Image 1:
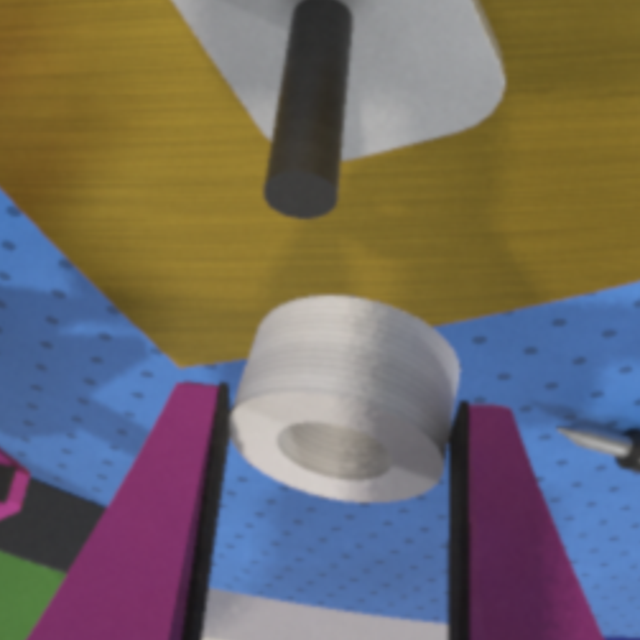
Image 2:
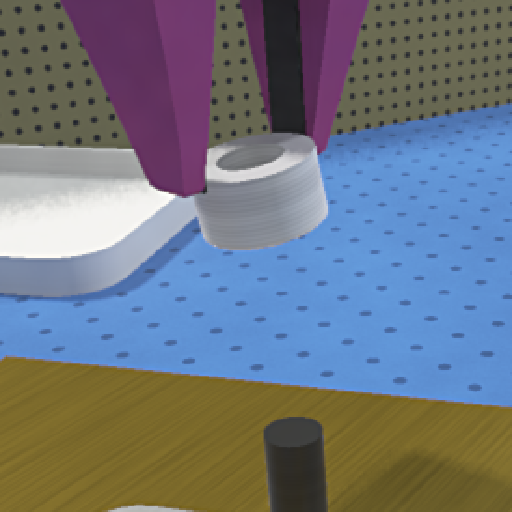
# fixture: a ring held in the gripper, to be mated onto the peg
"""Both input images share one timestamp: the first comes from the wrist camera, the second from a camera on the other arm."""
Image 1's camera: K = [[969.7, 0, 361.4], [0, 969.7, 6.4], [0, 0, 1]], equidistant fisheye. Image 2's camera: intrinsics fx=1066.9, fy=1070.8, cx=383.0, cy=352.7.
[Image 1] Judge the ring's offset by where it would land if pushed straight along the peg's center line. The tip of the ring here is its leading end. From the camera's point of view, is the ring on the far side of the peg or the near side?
The near side

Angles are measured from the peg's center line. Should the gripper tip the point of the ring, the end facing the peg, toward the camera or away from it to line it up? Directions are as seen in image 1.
Toward the camera

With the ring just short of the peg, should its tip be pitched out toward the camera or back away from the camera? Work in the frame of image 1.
Out toward the camera

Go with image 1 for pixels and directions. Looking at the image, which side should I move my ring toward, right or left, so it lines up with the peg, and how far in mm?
Left, 6.8 mm

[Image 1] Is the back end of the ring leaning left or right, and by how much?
Left, 8.5°

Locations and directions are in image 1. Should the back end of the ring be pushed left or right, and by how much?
Right, 8.5°
